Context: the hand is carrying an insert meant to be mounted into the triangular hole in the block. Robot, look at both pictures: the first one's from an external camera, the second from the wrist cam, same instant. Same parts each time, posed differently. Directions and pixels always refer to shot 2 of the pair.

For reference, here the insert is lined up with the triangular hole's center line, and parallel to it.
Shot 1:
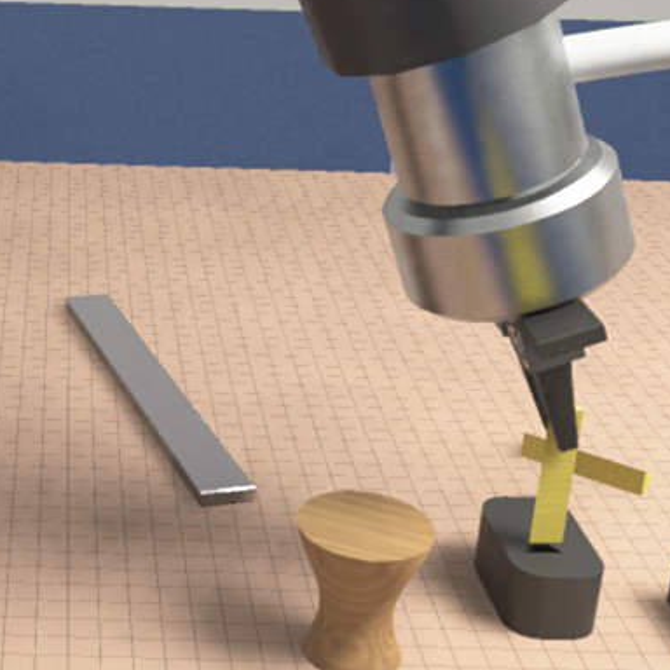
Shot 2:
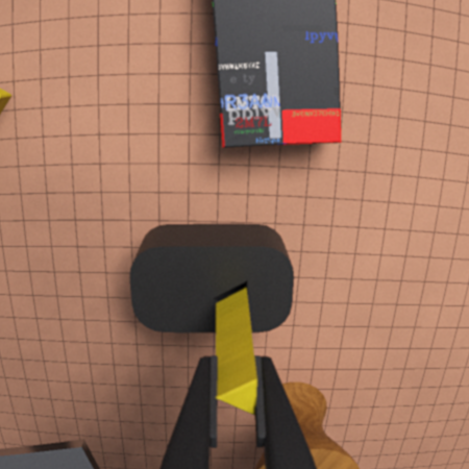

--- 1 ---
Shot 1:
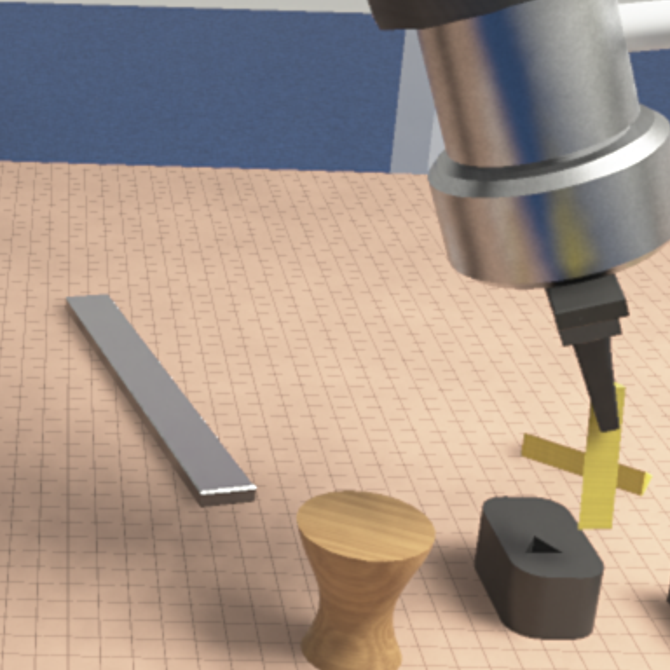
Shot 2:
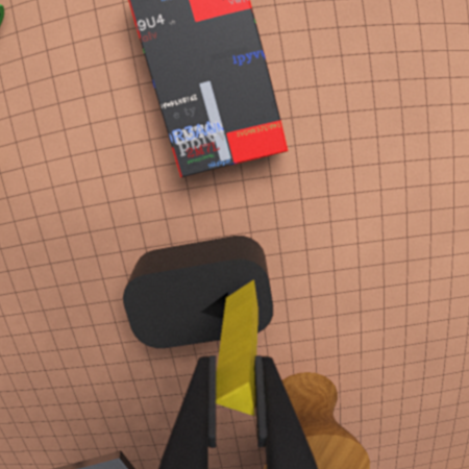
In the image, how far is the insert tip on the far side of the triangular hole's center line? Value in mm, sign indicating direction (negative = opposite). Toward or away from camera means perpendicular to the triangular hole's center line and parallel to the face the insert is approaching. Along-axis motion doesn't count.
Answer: -12.7
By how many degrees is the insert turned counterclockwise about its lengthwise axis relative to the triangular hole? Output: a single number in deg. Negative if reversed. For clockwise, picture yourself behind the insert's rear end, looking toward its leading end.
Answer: -2
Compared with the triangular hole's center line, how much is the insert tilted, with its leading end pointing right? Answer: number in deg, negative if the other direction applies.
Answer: 3
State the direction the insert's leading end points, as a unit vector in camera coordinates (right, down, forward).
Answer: [0.08, -0.50, 0.86]

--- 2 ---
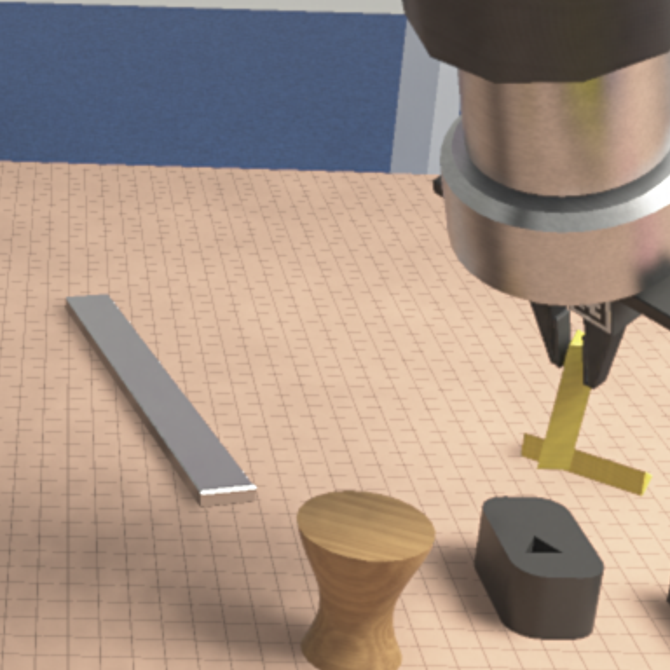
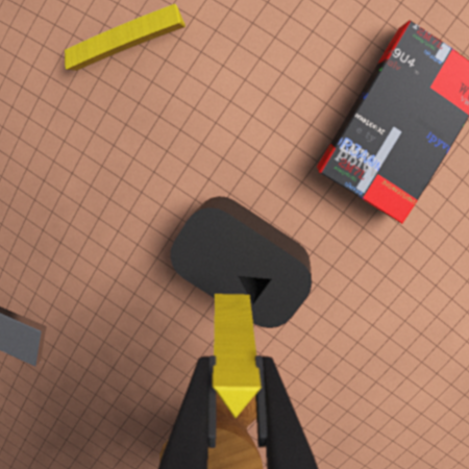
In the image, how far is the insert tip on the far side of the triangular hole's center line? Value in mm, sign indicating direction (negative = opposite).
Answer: -3.2
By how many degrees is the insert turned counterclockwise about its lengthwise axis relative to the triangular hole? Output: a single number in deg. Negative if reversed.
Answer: 0
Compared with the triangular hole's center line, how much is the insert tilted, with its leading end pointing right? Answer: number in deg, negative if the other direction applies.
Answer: -9
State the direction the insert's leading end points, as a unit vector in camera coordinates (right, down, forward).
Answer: [0.00, -0.43, 0.90]

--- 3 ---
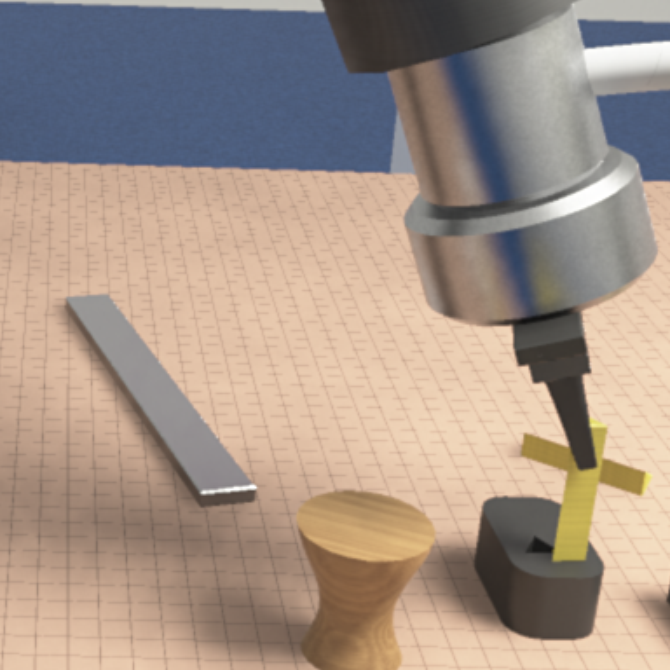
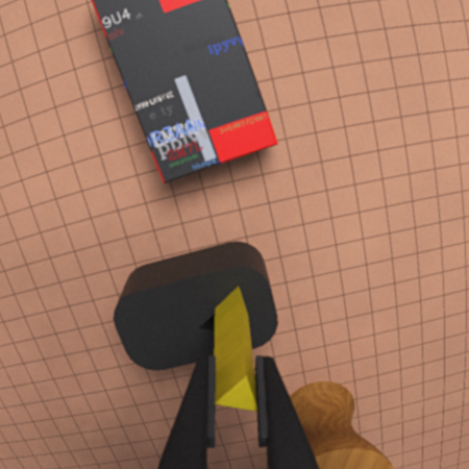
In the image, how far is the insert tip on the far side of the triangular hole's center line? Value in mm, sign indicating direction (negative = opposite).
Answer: -7.2
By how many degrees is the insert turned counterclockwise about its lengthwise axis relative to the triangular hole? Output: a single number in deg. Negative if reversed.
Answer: 2
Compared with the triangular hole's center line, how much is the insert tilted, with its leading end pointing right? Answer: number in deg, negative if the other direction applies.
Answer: 0
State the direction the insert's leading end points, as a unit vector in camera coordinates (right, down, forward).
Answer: [0.00, -0.43, 0.90]

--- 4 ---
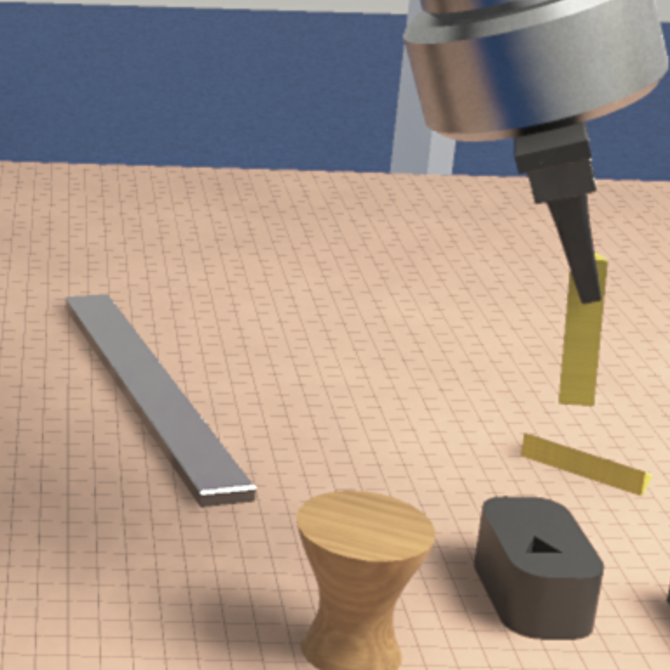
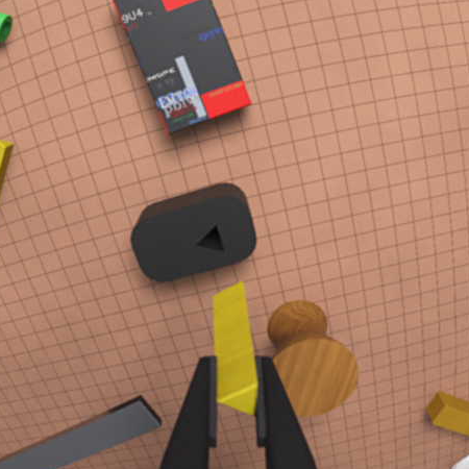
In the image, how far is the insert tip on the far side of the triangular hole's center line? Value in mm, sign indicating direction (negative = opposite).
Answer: -2.5
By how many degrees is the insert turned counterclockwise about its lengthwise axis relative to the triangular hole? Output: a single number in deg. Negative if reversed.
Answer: -17
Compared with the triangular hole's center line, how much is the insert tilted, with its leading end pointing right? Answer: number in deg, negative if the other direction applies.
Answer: -1
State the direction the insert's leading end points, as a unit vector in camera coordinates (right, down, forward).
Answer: [-0.02, -0.50, 0.87]

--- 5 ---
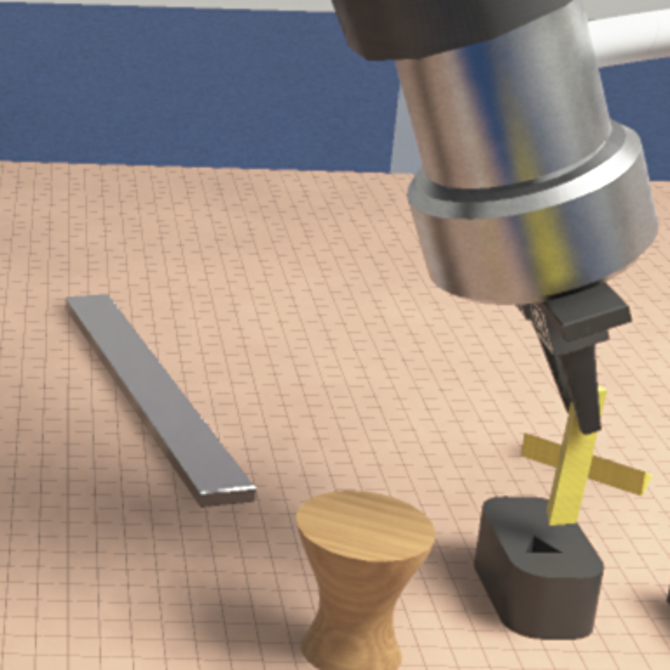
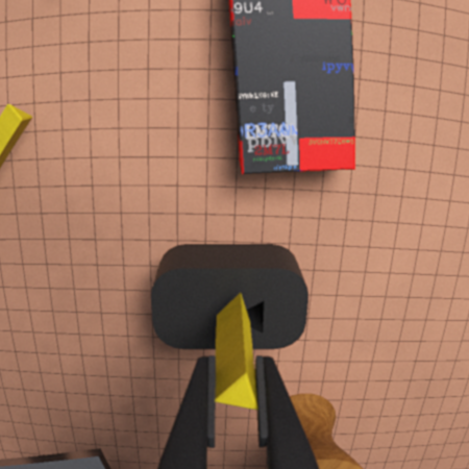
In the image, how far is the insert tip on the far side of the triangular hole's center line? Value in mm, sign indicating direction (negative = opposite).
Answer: -7.0
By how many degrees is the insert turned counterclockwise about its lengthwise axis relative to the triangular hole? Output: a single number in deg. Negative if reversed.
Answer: 17
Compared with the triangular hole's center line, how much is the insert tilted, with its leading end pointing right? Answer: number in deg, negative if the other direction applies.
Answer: 0
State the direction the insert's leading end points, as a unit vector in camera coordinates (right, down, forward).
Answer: [0.01, -0.37, 0.93]
